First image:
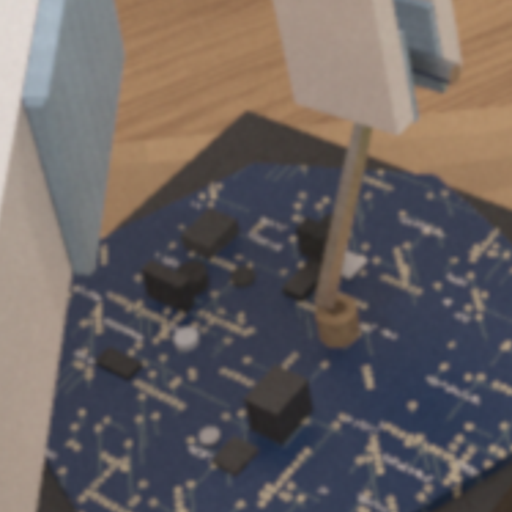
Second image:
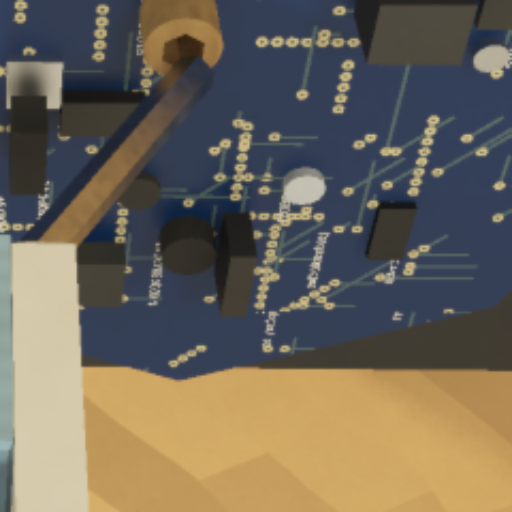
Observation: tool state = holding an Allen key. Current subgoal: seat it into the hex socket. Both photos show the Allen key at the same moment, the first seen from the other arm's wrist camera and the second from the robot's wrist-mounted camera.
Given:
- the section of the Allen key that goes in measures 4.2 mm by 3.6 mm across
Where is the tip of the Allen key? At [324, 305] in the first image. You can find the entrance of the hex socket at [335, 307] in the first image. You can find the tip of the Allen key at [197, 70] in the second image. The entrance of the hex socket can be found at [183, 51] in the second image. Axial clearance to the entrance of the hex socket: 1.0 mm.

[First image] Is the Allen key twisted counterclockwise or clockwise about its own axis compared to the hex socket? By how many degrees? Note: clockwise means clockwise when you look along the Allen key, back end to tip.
0 deg
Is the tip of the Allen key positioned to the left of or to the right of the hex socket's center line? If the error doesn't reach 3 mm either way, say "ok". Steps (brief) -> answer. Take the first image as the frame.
Tip at [324, 305], hex socket at [335, 307]
Gap along the axis ≈ 1.0 mm
Pushed straight in, it lands at [324, 309]
Its miss has a component of 11.3 px left
Scale that way ≈ 5.45 px/mm
Offset = 11.3 / 5.45 = 2.1 mm
=> ok
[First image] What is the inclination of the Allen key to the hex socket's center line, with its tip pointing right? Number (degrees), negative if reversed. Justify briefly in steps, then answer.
Tip at [324, 305]
30 mm back along its center line: [359, 144]
If it were straight, that would be at [302, 177]
The difference has a component of 62.0 px right
At about 5.57 px/mm, that's 62.0 / 5.57 = 11.1 mm
Its back end leans asin(11.1 / 30) = 22° that way, so its tip points left
=> -22
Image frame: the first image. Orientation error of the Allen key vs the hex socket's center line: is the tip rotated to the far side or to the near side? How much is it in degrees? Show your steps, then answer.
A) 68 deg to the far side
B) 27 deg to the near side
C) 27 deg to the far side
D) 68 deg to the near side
If it were straight, the Allen key would be seen about 47° from end-on
It's seen about 74° from end-on
Its back end leans 74 - 47 = 27° to the far side, so its tip points to the near side
=> B
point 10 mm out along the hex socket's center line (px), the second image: [193, 122]
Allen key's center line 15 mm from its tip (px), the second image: [119, 161]
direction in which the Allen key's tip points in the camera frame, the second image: [0.57, -0.59, 0.57]
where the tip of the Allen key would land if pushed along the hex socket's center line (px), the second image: [196, 63]
